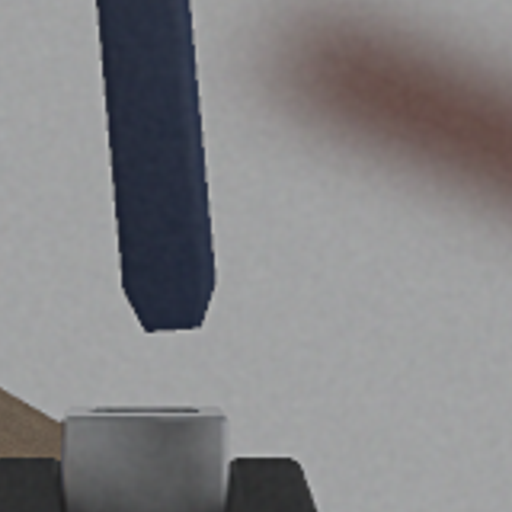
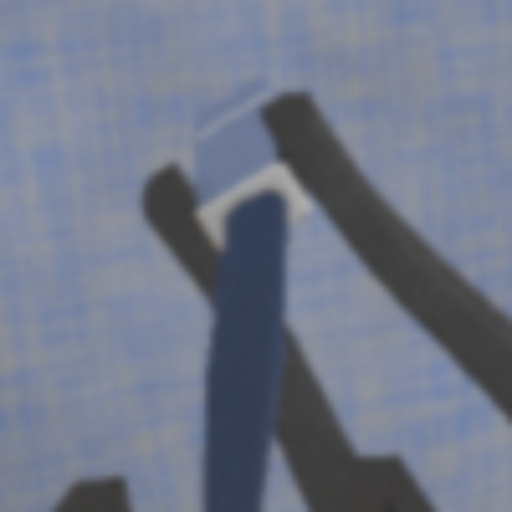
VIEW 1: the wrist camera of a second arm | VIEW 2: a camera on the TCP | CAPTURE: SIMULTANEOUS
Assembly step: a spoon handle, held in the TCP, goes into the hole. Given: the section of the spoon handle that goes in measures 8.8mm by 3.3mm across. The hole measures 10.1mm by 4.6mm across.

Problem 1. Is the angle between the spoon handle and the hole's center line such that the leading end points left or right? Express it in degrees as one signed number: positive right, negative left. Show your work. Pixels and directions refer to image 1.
Leading end at [173, 330]
20 mm back along its center line: [153, 112]
If it were straight, that would be at [173, 111]
The difference has a component of 20.0 px left
At about 10.9 px/mm, that's 20.0 / 10.9 = 1.8 mm
Its rear end leans asin(1.8 / 20) = 5° that way, so its leading end points right
Final answer: +5
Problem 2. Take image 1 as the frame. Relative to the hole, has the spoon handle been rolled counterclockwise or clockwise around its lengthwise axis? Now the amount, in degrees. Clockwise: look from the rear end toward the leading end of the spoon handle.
13 degrees clockwise
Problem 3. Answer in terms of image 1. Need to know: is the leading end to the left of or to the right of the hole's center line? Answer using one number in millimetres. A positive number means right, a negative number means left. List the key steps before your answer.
Leading end at [173, 330], hole at [145, 410]
Gap along the axis ≈ 7.0 mm
Pushed straight in, it lands at [173, 406]
Its miss has a component of 28.5 px right
Scale that way ≈ 11.12 px/mm
Offset = 28.5 / 11.12 = 2.6 mm
Final answer: +2.6
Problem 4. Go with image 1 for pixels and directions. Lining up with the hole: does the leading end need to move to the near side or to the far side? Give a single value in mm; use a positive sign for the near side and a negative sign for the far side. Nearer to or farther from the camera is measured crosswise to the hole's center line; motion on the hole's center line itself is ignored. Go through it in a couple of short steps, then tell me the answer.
Image 1: leading end at [173, 330], hole at [145, 410]
Image 2: leading end at [258, 200], hole at [254, 213]
Let g be the gap along the axis, d the offset away from image 1's camera, and s the offset to the right in image 1
s ≈ 2.6 mm
In image 1 it looks 7.3 mm out along the axis: 0.99 g + 0.1 d = 7.3
In image 2 it looks -1.7 mm out along the axis: 0.33 g - 0.85 d - 0.4 s = -1.7
Solving: g = 7.0 mm, d = 3.5 mm
Final answer: +3.5
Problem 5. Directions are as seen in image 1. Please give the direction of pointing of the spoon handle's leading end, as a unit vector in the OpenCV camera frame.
[0.09, 1.00, -0.03]
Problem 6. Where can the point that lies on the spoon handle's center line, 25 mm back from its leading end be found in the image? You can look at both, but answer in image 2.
[252, 276]
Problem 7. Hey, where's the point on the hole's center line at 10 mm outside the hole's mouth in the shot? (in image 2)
[257, 238]
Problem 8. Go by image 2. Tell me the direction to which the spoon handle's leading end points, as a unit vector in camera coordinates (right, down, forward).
[-0.01, -0.37, 0.93]
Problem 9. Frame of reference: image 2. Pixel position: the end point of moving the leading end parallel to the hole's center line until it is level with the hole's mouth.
[256, 184]
